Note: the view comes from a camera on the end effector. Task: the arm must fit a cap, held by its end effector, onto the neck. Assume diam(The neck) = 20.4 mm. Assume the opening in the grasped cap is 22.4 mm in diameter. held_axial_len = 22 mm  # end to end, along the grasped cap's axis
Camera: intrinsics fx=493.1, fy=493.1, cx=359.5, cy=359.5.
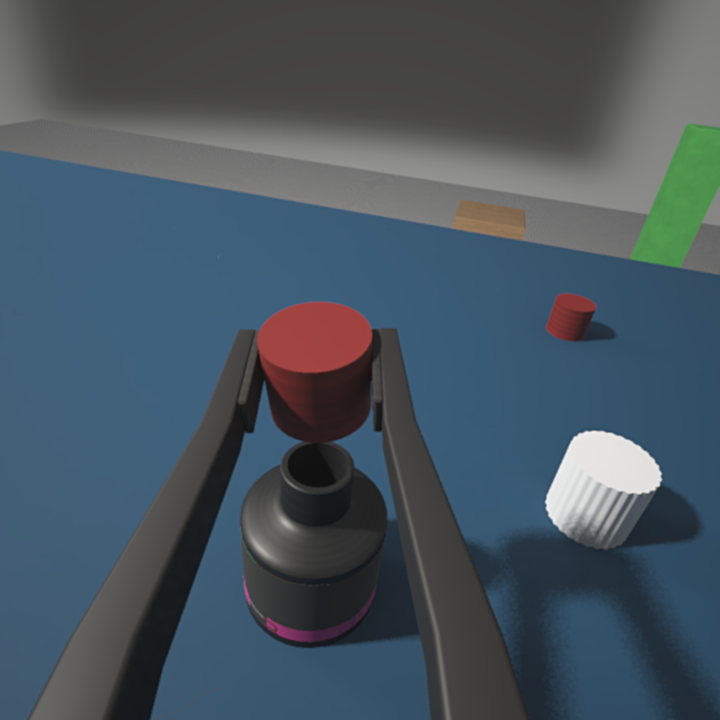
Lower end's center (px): (321, 404)
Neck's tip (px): (317, 464)
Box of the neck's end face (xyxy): [282, 439, 353, 491]
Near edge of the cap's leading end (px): (319, 443)
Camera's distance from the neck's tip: 14.0 cm
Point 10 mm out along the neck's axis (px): (319, 437)
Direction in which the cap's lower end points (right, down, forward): [0.01, 0.75, 0.66]
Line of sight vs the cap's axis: 44°
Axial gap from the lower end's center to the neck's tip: 22 mm
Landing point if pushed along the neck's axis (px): (317, 467)

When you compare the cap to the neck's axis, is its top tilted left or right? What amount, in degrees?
Left, 6°

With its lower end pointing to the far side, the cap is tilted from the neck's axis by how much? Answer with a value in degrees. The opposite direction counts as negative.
7

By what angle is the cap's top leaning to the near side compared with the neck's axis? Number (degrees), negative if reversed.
7

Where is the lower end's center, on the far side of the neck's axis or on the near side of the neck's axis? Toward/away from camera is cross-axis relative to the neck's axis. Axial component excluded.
Near side

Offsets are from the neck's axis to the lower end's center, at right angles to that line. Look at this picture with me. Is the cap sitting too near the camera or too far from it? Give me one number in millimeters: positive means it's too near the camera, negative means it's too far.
+1 mm
